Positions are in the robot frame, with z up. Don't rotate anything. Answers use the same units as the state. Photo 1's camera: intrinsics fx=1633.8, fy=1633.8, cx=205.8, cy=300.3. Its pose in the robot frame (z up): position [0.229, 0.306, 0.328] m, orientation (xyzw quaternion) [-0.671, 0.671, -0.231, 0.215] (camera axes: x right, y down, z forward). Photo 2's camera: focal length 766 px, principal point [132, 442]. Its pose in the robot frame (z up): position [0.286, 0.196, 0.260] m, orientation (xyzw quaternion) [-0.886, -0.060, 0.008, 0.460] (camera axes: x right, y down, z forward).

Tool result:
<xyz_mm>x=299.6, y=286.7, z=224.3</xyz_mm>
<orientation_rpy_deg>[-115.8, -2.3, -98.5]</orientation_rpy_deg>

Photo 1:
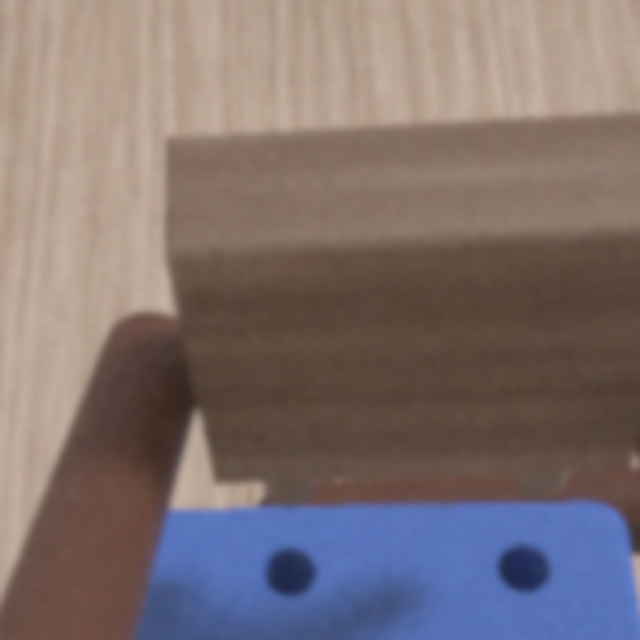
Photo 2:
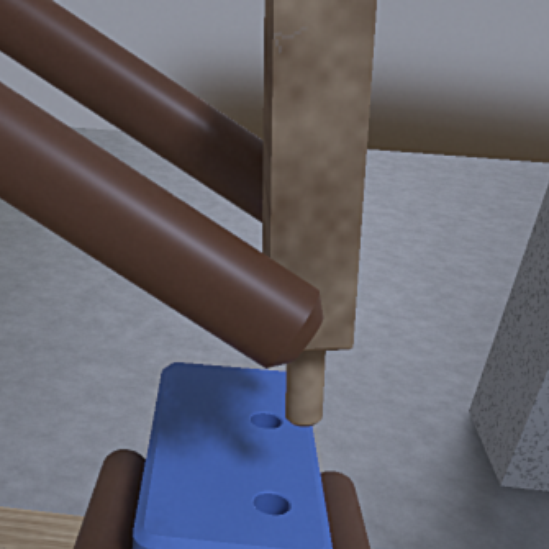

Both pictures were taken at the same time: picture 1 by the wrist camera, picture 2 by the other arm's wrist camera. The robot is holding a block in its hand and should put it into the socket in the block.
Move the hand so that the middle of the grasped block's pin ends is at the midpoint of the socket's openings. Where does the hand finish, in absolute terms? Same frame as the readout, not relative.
x=297.4, y=286.1, z=212.6
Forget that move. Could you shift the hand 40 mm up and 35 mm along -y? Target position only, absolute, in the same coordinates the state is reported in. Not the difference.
x=299.6, y=251.7, z=264.3
